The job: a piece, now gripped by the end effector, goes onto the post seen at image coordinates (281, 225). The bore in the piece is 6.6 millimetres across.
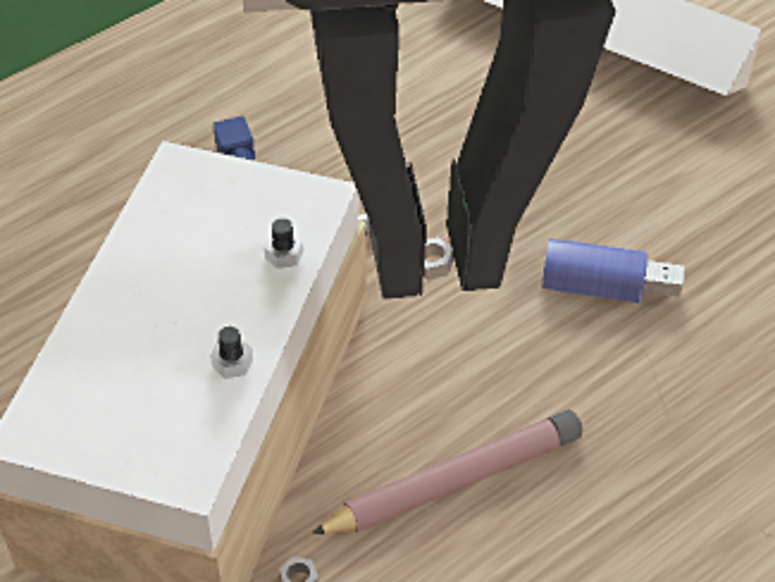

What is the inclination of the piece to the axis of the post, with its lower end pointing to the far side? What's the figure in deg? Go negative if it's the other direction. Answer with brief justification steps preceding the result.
Lower end at [433, 265]
10 mm back along its center line: [431, 240]
If it were straight, that would be at [434, 239]
The difference has a component of 0.3 px to the near side
At about 2.82 px/mm, that's 0.3 / 2.82 = 0.1 mm
Its back end leans asin(0.1 / 10) = 1° that way, so its lower end points to the far side
Answer: 1
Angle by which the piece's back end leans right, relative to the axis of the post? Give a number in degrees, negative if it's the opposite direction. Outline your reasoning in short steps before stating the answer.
Lower end at [433, 265]
10 mm back along its center line: [431, 240]
If it were straight, that would be at [434, 239]
The difference has a component of 3.8 px left
At about 3.84 px/mm, that's 3.8 / 3.84 = 1.0 mm
Its back end leans asin(1.0 / 10) = 6° that way, so its lower end points right
Answer: -6
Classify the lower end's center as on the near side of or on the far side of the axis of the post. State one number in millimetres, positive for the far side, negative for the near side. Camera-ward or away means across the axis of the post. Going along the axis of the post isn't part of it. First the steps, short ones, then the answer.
Lower end at [433, 265], post at [281, 225]
Gap along the axis ≈ 0.7 mm
Pushed straight on, it lands at [433, 267]
Its miss has a component of 45.1 px to the near side
Scale that way ≈ 2.73 px/mm
Offset = 45.1 / 2.73 = 16.5 mm
Answer: -16.5
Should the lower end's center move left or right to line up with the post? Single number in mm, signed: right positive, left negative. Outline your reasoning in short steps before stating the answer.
Lower end at [433, 265], post at [281, 225]
Gap along the axis ≈ 0.7 mm
Pushed straight on, it lands at [433, 267]
Its miss has a component of 150.8 px right
Scale that way ≈ 3.71 px/mm
Offset = 150.8 / 3.71 = 40.6 mm
Answer: -40.6
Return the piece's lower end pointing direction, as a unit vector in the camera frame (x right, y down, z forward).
[0.12, 0.60, 0.79]
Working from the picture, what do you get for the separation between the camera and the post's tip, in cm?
40.9 cm
